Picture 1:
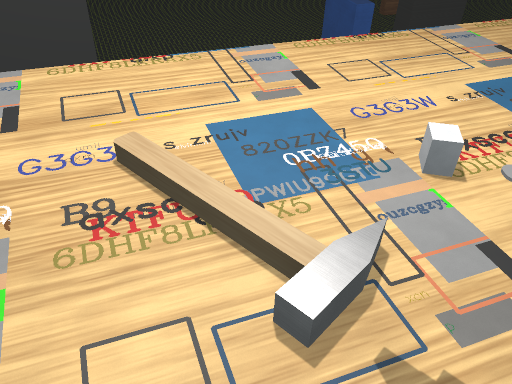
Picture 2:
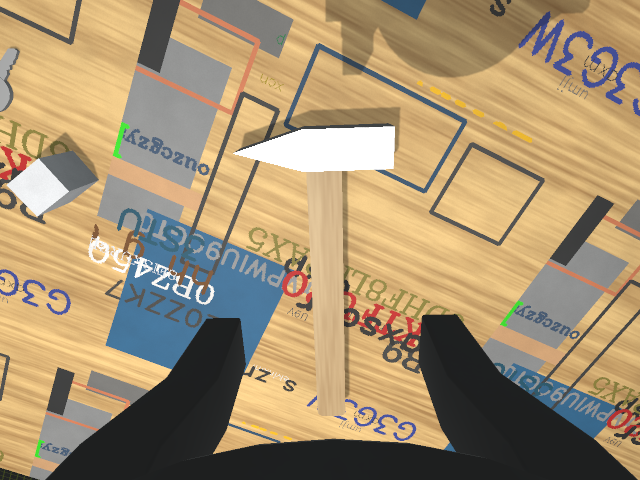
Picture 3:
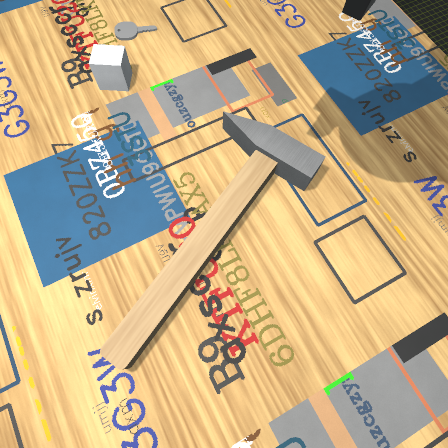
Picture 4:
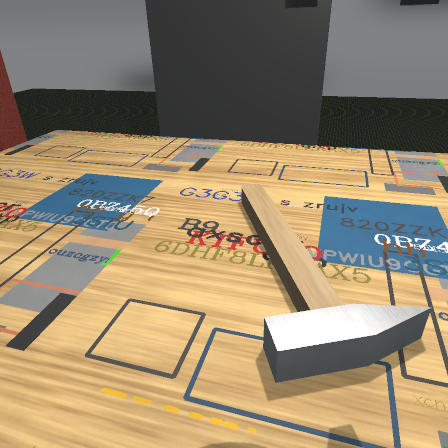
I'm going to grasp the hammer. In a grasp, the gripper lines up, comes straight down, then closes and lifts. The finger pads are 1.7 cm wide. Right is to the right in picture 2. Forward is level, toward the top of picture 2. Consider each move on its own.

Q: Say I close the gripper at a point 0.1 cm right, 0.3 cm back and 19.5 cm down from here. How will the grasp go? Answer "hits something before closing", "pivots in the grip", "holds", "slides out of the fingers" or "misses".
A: holds

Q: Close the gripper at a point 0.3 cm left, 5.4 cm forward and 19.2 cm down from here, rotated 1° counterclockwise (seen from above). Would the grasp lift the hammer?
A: No.

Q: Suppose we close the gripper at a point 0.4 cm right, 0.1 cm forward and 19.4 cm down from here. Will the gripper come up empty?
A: No.

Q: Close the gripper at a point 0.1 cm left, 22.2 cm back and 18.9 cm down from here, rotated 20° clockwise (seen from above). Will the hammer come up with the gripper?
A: No.

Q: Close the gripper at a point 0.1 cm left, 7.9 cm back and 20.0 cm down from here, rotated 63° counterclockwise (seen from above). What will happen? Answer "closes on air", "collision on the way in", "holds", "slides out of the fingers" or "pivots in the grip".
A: collision on the way in
